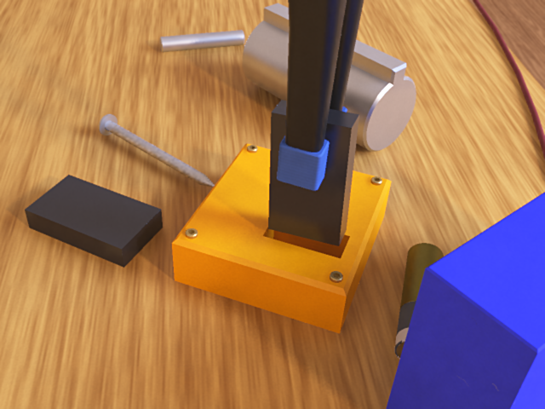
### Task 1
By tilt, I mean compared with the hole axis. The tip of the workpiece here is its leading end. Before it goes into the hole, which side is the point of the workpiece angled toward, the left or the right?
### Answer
It's angled toward the right.
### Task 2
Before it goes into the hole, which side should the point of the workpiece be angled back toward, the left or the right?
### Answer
It should be angled back toward the left.
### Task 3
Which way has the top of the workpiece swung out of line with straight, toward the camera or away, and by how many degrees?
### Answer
Away from the camera, 4°
